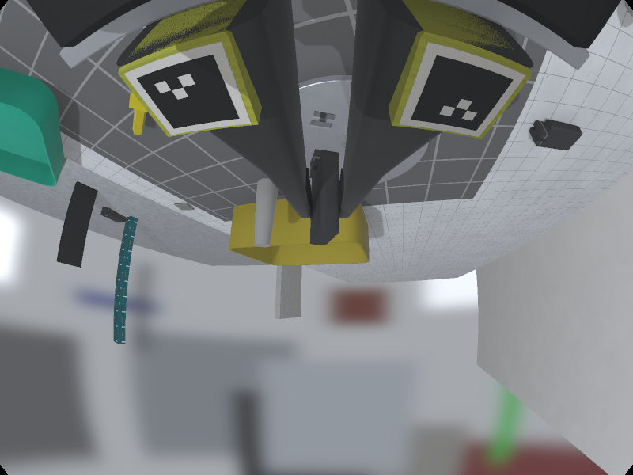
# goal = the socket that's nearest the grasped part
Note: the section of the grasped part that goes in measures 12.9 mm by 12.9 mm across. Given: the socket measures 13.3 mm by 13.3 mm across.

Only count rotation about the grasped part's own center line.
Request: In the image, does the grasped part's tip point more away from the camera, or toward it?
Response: away
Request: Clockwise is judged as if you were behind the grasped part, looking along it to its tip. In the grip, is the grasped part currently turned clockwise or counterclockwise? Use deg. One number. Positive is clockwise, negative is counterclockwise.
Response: +14
